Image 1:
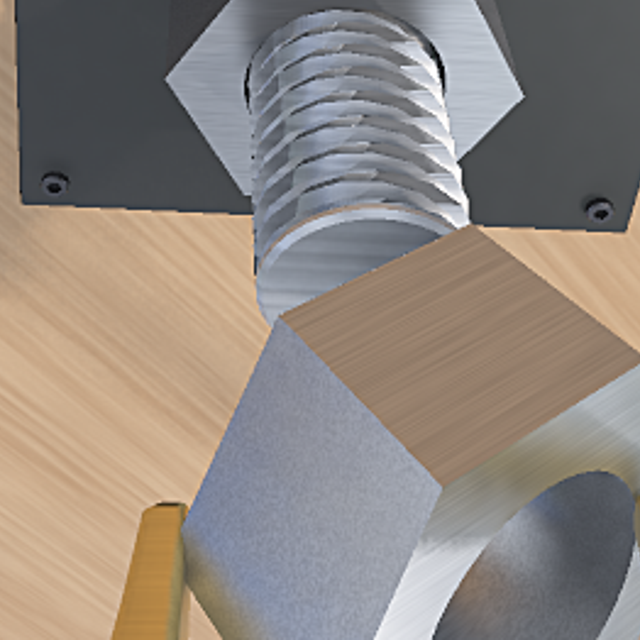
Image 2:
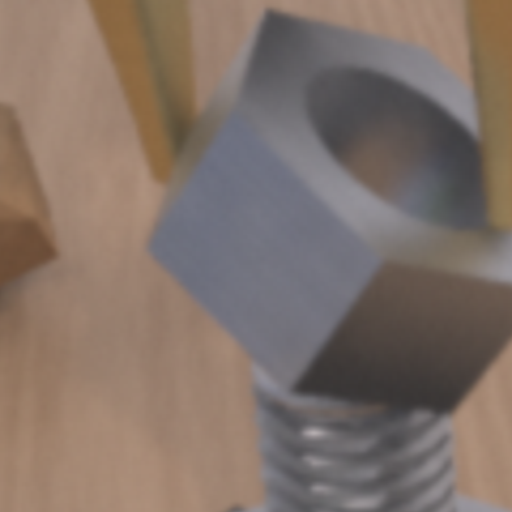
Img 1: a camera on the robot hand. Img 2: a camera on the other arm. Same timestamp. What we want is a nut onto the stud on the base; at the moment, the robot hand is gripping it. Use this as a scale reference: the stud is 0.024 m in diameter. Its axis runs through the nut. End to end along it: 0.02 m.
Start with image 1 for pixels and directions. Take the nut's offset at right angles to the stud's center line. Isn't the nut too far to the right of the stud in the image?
No
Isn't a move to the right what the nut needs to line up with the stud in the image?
Yes
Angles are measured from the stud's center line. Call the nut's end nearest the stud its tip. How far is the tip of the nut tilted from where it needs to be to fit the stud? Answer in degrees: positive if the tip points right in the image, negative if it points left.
-34°
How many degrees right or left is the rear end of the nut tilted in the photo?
34° right.
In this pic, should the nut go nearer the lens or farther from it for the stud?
Nearer
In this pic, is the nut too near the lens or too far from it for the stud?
Too far
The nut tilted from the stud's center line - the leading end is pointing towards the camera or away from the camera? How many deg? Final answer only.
away, 6°
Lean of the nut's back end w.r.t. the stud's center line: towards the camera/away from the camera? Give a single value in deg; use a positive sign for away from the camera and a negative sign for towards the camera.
-6
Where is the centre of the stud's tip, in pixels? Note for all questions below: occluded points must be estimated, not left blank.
(369, 295)
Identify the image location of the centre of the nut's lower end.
(370, 437)
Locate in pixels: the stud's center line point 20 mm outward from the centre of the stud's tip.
(393, 493)
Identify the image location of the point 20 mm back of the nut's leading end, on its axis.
(529, 608)
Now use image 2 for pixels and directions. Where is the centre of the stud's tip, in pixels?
(349, 354)
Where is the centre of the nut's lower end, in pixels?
(314, 279)
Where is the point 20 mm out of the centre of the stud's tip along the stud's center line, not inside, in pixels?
(337, 198)
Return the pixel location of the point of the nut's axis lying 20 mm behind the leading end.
(404, 149)
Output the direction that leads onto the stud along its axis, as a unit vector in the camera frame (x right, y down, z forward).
[0.07, 0.82, 0.56]
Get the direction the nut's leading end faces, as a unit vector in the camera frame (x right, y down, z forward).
[-0.49, 0.62, 0.61]
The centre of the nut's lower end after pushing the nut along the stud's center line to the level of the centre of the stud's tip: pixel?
(321, 371)
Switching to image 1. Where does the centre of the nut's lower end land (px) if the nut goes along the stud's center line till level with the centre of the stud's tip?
(358, 325)
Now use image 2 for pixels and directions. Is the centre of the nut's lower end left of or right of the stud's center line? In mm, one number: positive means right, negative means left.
-3.4
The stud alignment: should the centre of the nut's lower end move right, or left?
right
